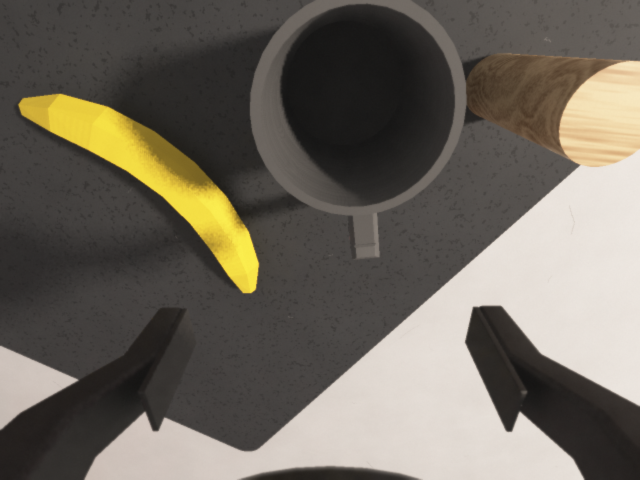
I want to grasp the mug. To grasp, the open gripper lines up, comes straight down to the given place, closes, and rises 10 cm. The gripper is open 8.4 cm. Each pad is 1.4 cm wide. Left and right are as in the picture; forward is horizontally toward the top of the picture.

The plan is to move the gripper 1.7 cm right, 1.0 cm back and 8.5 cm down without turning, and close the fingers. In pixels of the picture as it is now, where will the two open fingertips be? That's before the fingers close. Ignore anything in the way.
(280, 230) and (441, 228)

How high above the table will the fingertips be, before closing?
4.7 cm

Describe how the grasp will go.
It's held firmly, and lifts cleanly.
